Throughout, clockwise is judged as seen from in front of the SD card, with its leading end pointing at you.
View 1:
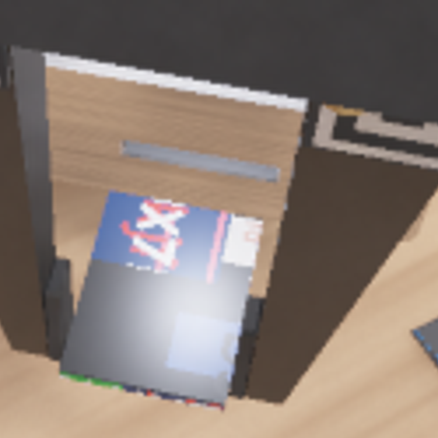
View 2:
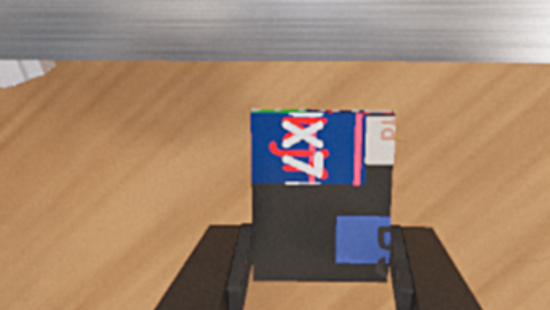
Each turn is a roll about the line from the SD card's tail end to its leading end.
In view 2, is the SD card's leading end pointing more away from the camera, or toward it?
toward
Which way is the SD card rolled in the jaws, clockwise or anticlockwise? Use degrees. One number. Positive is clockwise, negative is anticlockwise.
0
